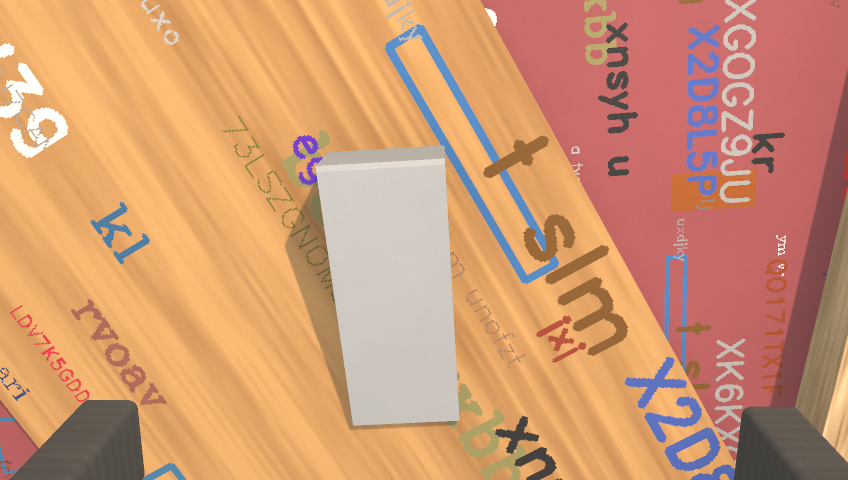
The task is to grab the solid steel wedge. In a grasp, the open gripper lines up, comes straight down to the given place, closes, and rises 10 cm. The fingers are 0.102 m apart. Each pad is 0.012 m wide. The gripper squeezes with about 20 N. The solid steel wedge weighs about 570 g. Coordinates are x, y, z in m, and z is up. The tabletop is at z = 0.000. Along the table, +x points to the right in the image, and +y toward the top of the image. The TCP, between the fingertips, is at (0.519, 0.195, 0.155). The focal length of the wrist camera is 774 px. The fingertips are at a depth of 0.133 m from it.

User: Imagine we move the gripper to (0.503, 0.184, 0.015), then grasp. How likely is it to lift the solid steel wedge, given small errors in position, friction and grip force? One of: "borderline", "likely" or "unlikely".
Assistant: likely
